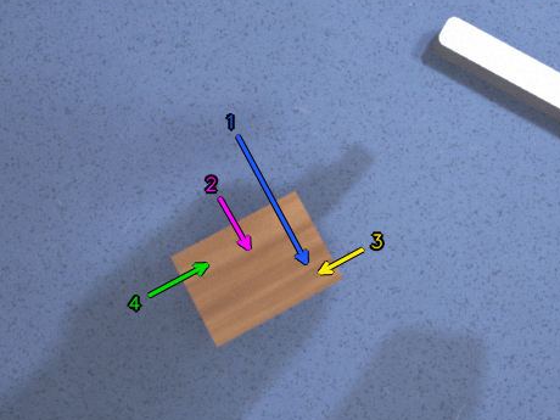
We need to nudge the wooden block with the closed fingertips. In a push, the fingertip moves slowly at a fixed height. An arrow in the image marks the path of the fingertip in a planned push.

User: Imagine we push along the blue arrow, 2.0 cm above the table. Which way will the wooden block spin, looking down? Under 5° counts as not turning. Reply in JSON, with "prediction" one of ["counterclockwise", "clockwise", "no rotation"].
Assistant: {"prediction": "clockwise"}
